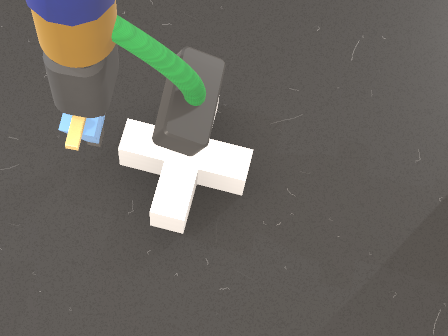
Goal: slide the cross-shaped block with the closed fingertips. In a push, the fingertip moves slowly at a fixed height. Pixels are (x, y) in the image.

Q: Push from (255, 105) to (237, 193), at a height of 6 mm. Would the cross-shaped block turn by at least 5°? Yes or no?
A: Yes
